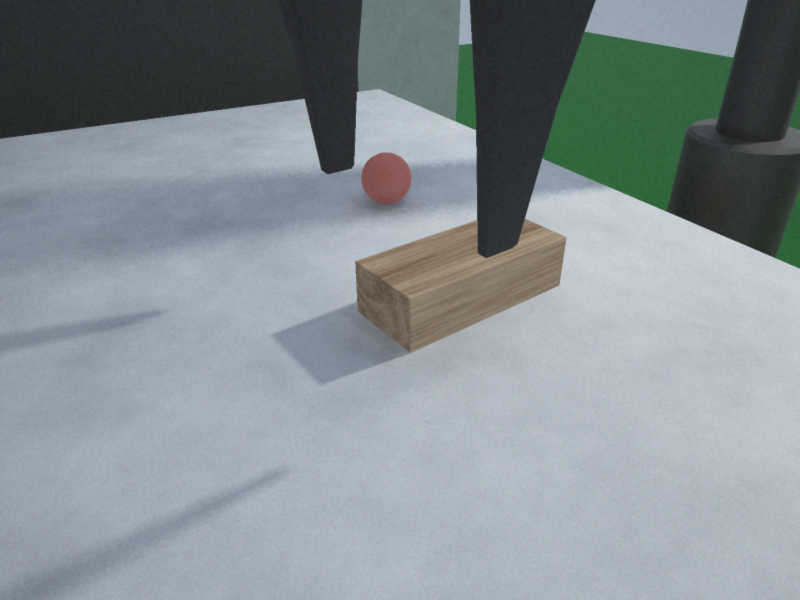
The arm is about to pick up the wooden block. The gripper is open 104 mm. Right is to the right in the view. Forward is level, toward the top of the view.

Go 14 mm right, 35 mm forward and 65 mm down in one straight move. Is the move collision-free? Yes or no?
No
